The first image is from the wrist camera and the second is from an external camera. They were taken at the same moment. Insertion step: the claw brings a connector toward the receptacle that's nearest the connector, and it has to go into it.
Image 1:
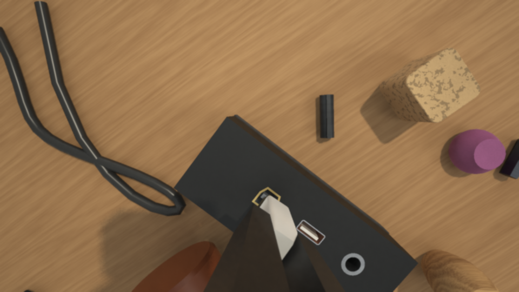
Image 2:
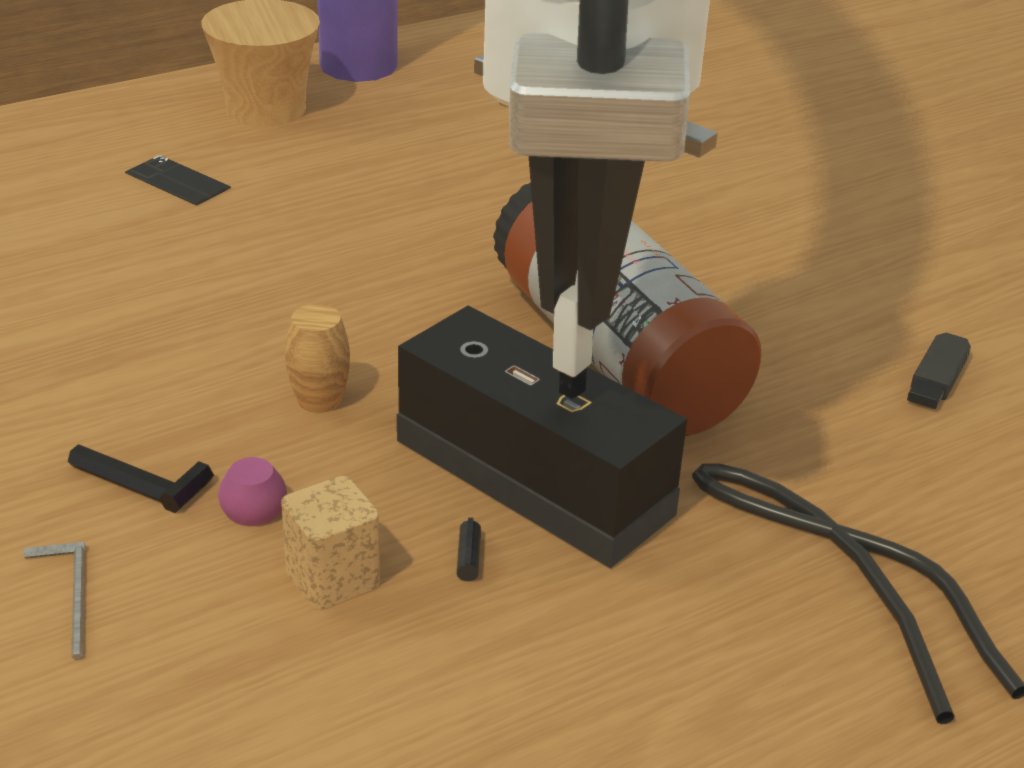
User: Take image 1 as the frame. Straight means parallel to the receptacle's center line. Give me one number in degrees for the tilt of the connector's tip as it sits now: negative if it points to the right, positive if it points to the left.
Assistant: +1.8°
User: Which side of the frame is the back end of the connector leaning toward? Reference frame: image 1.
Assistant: Right
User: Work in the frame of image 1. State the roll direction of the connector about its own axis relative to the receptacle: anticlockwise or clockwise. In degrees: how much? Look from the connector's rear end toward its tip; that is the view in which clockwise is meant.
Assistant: Anticlockwise, 2.9°
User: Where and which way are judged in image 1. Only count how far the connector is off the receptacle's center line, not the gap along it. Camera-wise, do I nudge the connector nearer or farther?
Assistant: nearer
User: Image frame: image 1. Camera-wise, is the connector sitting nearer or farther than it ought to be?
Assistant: farther
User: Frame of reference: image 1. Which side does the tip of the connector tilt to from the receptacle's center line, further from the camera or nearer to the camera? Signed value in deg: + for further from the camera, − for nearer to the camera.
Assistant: 2.1
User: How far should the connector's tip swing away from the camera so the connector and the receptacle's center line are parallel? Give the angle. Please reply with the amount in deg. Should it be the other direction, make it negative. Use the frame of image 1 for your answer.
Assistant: -2.1
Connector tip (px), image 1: (269, 204)
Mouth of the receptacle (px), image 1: (267, 200)
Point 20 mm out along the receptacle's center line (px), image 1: (267, 215)
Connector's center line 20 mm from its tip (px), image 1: (271, 219)
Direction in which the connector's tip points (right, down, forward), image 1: [-0.01, -0.07, 1.00]
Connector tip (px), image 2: (571, 391)
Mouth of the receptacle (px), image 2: (572, 402)
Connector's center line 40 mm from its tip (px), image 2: (574, 302)
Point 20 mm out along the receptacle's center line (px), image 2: (575, 357)
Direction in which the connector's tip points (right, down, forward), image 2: [-0.01, 0.79, 0.62]
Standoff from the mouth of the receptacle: 4.3 mm
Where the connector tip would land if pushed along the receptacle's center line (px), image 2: (570, 400)
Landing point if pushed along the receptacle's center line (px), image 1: (269, 201)
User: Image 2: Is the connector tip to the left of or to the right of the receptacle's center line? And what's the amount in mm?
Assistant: Left, 0.8 mm
